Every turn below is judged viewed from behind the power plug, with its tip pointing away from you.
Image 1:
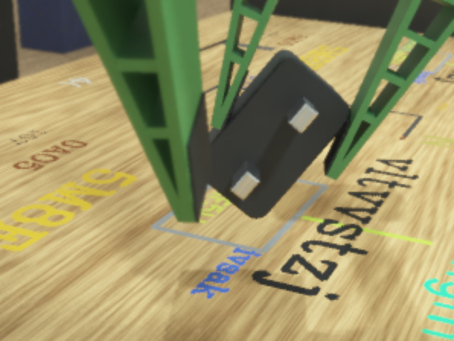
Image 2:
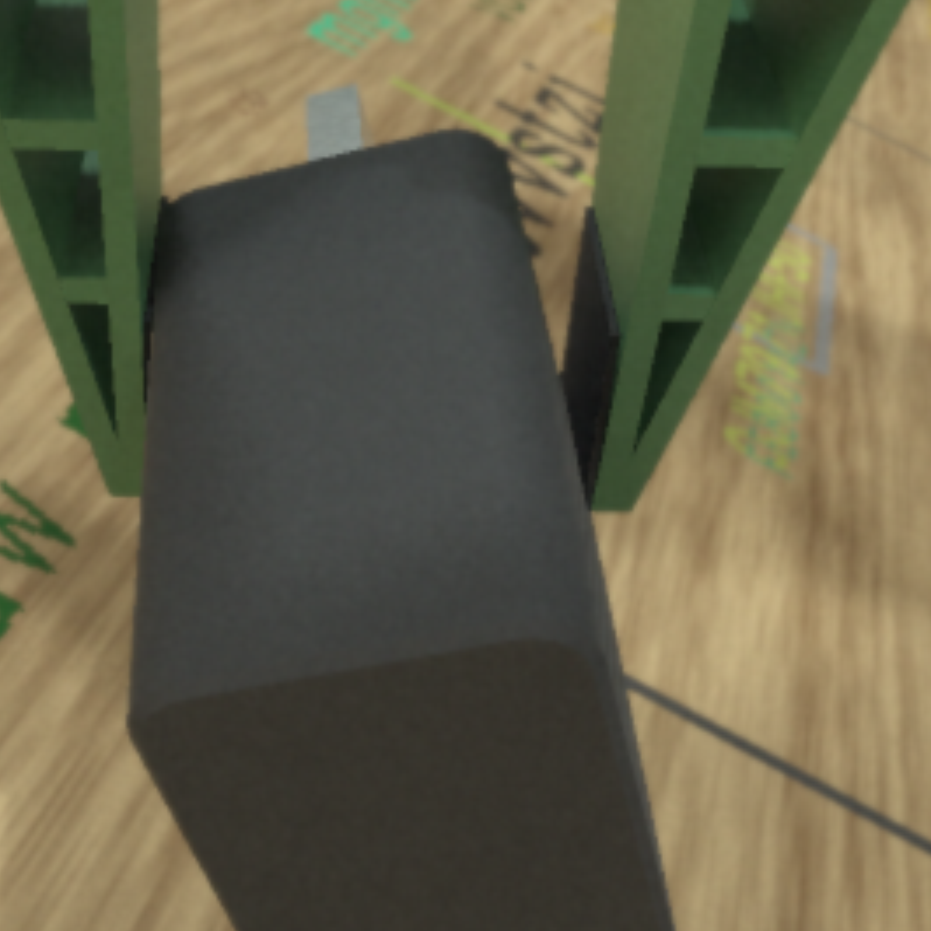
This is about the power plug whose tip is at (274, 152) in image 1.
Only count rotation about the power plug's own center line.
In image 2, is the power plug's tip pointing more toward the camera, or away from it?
away
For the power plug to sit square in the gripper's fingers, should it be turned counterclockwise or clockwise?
clockwise
